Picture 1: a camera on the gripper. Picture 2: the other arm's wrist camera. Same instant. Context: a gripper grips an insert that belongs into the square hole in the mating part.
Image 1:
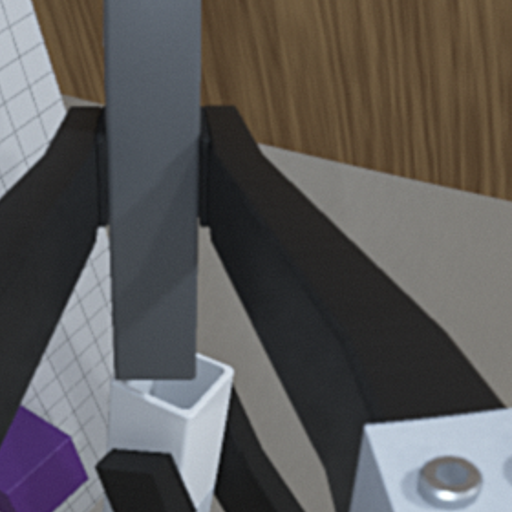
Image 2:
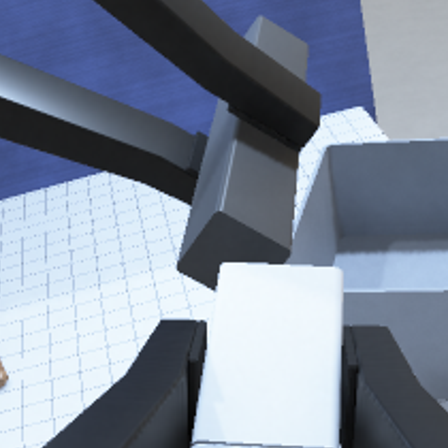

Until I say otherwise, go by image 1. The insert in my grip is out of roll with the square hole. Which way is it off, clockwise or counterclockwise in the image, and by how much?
Counterclockwise, by 32°.
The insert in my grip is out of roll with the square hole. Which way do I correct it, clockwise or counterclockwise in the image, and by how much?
Clockwise, by 32°.
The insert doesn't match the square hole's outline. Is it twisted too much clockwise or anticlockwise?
anticlockwise
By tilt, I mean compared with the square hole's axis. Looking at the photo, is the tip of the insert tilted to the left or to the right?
To the right.
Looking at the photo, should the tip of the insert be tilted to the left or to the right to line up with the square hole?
To the left.
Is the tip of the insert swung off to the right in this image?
Yes.
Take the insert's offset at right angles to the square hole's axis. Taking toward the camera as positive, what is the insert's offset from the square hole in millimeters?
8.3 mm
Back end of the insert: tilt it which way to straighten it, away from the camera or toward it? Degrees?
Toward the camera, 2°
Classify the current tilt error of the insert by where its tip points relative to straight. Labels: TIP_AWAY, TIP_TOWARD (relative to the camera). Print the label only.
TIP_TOWARD
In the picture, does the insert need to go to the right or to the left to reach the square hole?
It needs to go to the right.
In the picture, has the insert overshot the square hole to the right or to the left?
It has overshot to the left.
